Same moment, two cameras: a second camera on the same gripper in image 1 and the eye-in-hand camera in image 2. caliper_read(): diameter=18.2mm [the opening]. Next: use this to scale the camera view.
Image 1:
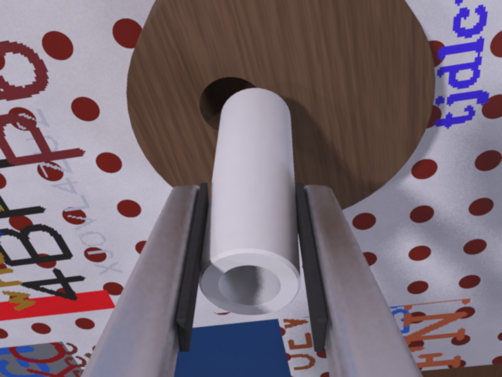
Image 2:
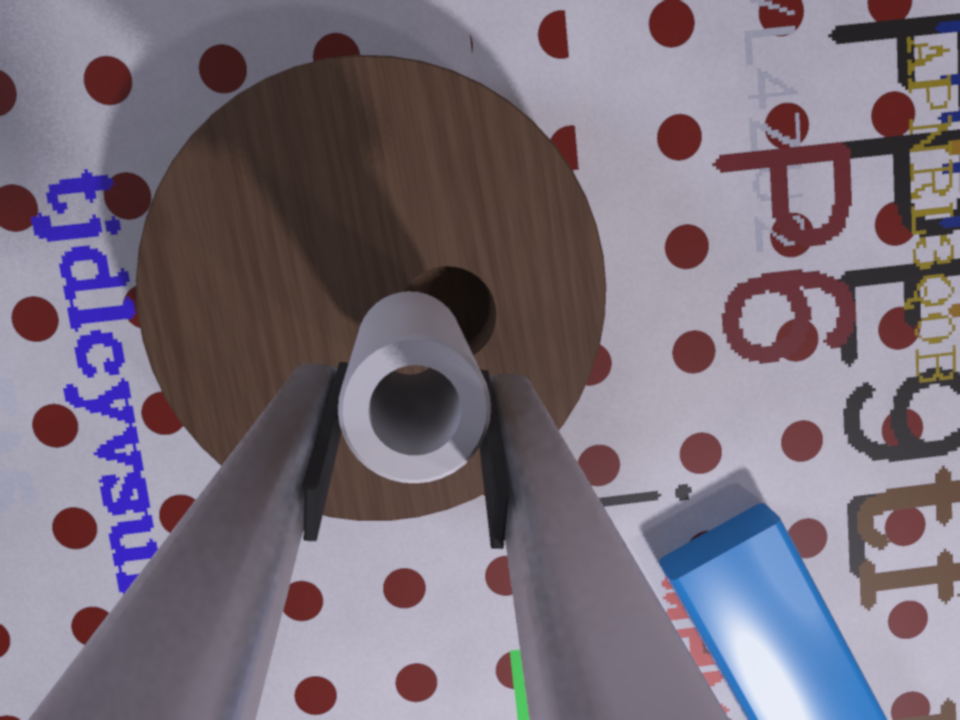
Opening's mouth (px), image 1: (231, 106)
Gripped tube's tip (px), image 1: (255, 119)
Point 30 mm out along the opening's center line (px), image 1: (227, 171)
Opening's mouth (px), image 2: (447, 315)
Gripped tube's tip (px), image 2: (409, 343)
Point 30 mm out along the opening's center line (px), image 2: (452, 339)
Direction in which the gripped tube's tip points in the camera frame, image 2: [-0.09, -0.16, 0.98]
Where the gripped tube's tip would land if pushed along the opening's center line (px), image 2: (410, 332)
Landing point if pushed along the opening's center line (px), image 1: (255, 94)

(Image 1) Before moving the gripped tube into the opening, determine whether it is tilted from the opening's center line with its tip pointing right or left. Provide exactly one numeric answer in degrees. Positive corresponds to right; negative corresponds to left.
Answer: 1

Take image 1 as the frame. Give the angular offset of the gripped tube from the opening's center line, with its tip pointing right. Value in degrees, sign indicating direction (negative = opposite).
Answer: 1

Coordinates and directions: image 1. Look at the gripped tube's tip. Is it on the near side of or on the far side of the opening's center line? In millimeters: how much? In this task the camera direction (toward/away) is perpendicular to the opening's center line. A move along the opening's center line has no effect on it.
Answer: Near side, 3.9 mm

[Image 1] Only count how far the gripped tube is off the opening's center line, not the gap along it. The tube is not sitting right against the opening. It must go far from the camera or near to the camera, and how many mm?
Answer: Far from the camera, by 3.9 mm.

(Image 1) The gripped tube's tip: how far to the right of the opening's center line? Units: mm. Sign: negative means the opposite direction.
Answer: 6.5

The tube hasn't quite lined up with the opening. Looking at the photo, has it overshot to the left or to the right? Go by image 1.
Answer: It has overshot to the right.

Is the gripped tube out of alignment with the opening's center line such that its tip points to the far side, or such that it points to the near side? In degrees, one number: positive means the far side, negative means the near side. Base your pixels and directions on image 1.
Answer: -1
